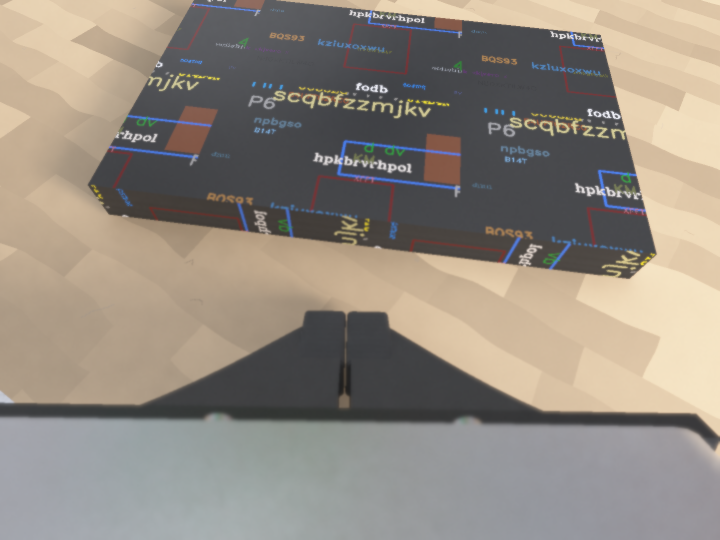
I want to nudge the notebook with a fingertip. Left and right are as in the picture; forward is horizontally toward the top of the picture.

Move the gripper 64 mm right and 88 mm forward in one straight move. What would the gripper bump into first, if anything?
The notebook

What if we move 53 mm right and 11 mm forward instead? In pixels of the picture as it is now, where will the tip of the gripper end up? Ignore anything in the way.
(552, 289)
